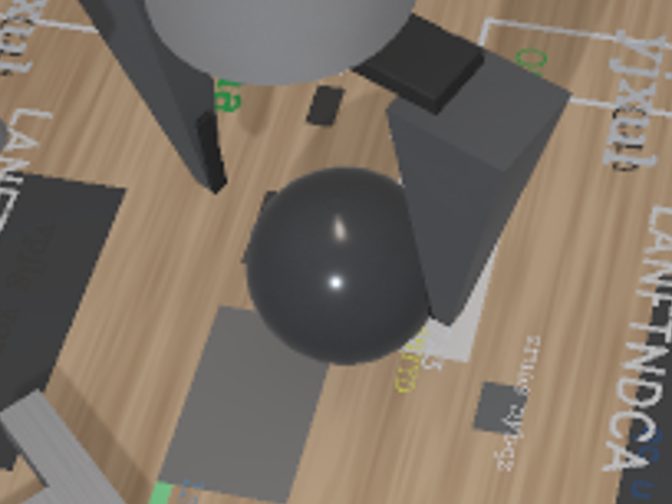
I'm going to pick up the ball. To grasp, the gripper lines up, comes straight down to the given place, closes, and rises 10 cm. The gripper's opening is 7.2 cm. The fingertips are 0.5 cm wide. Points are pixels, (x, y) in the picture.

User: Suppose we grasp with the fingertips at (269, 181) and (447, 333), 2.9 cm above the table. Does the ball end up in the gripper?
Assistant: Yes
